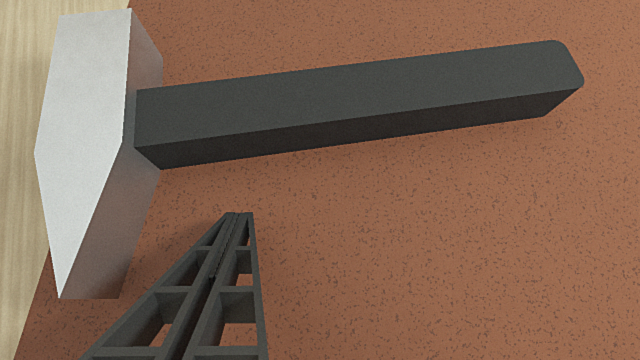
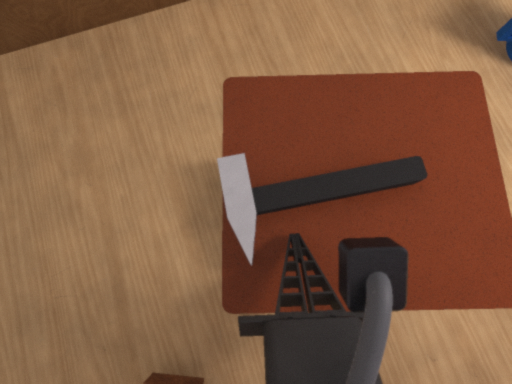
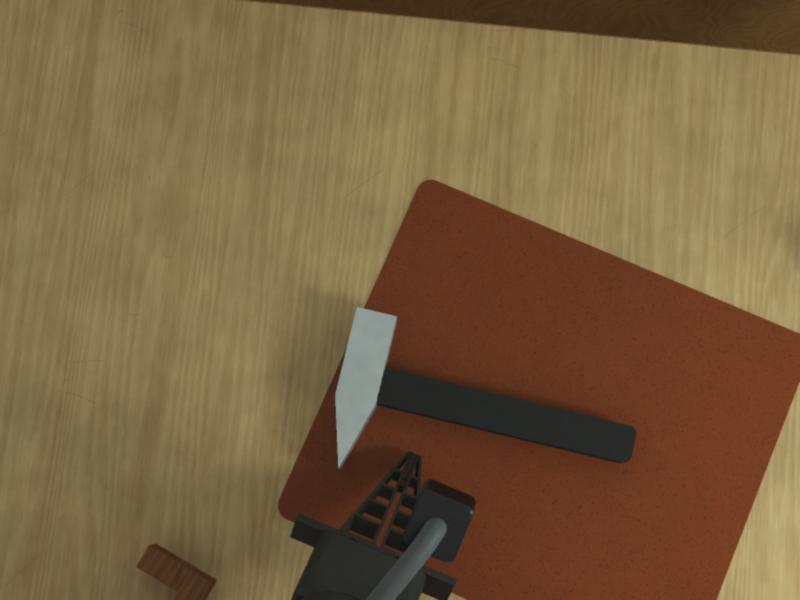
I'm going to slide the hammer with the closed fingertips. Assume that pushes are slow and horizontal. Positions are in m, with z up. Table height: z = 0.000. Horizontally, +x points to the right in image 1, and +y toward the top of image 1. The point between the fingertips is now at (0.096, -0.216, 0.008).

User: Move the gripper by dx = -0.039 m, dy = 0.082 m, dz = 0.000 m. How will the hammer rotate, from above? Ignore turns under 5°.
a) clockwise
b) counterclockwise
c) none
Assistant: b
